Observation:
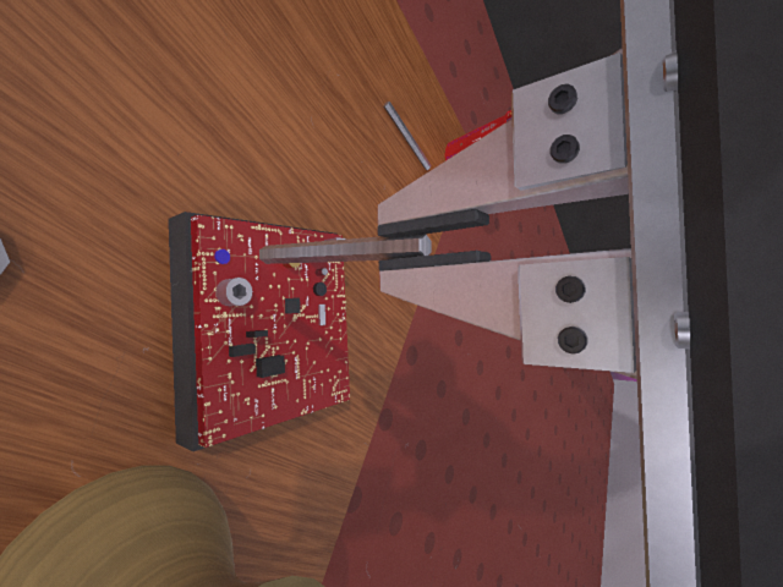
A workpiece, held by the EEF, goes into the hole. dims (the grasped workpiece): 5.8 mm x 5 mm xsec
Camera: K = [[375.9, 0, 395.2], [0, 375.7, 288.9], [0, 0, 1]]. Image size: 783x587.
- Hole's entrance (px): (239, 291)
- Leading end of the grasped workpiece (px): (265, 254)
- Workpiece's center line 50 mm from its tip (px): (390, 247)
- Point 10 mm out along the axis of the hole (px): (253, 290)
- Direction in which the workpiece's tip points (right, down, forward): [-0.80, -0.02, 0.59]
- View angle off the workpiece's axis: 35°
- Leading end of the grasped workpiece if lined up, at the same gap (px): (285, 286)
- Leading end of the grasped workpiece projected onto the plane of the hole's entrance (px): (220, 264)

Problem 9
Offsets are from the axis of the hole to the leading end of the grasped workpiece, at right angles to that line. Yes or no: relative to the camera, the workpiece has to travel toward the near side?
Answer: No

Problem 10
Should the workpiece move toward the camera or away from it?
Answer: away

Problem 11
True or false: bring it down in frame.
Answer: True

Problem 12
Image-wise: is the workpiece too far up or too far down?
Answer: Too far up

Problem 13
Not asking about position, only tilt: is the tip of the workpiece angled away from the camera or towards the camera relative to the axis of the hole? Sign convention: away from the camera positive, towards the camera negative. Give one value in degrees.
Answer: -1

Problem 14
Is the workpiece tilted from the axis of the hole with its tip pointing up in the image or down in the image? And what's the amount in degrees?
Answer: Up, 5°
